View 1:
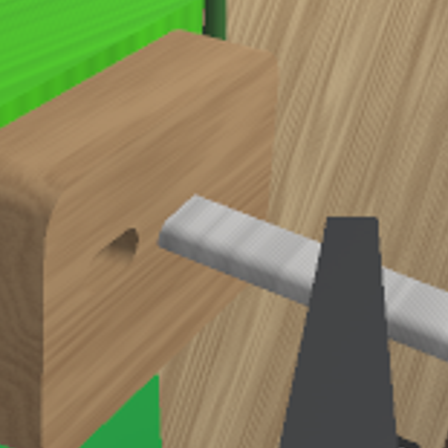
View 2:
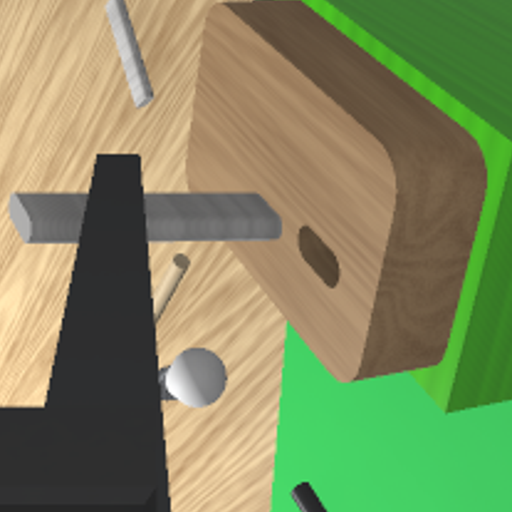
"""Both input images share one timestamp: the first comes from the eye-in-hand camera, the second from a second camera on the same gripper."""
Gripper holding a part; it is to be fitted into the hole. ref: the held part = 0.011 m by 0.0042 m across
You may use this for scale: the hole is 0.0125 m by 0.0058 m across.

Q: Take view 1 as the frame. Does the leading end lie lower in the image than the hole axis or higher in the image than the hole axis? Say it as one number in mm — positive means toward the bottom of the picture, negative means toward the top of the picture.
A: -7.3

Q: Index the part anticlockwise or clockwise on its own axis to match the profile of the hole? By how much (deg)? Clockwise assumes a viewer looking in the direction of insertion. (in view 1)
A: clockwise, 3°

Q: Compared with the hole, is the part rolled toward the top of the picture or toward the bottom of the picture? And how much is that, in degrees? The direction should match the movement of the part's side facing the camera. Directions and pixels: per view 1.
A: down, 3°
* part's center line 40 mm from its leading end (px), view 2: [25, 217]
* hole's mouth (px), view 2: [318, 256]
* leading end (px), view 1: [178, 220]

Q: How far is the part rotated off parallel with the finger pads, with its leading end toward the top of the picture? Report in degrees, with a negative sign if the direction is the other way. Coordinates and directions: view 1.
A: 12

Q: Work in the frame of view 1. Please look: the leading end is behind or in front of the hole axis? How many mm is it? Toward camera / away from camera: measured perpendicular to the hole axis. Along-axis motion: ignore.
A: behind, 10.7 mm
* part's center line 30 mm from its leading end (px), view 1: [385, 302]
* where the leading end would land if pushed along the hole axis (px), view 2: [278, 214]
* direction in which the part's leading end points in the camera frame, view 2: [0.91, 0.04, 0.40]

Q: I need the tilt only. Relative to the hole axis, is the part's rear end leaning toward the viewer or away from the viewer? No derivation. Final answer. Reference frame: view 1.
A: away

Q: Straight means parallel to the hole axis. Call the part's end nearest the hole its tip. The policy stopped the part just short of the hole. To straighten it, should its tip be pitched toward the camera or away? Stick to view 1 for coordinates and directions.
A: Its tip should be pitched away from the camera.
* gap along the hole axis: 2.2 mm

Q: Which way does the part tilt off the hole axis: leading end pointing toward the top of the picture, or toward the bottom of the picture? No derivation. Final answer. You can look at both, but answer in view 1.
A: up

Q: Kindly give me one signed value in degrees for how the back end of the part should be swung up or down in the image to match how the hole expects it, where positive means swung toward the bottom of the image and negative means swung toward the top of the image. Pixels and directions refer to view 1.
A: -5°
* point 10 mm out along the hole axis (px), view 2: [259, 264]
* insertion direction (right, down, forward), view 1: [-0.92, -0.24, 0.30]
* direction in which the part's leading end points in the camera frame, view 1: [-0.91, -0.33, 0.24]
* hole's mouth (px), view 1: [112, 260]
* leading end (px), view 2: [265, 216]
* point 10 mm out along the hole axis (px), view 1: [182, 282]
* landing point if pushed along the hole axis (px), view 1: [164, 216]

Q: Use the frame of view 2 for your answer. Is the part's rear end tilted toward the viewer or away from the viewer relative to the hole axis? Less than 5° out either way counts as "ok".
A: ok

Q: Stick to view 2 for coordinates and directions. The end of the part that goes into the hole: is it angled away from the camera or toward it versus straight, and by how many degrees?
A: Away from the camera, 3°
